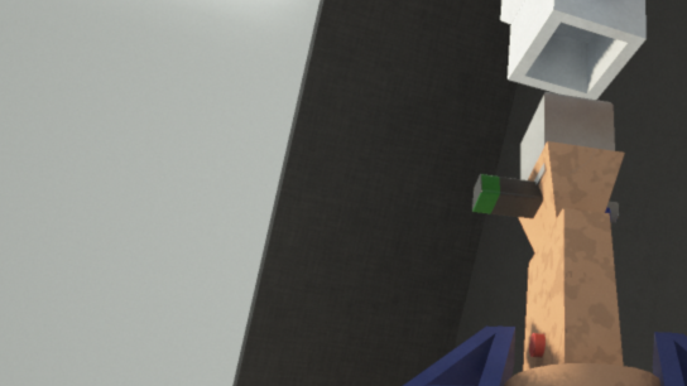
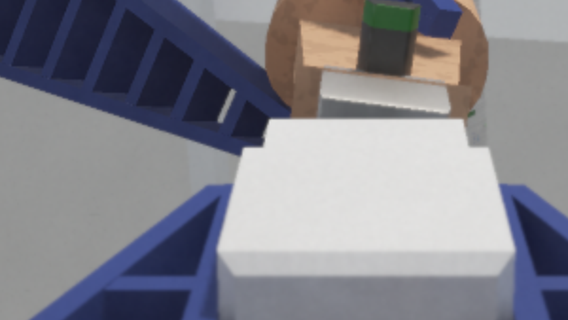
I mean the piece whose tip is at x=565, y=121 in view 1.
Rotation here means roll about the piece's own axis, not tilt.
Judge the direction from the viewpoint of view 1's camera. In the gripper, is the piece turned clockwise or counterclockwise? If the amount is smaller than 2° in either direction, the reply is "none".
Clockwise
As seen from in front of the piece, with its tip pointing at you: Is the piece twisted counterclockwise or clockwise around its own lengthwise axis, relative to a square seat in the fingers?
Counterclockwise
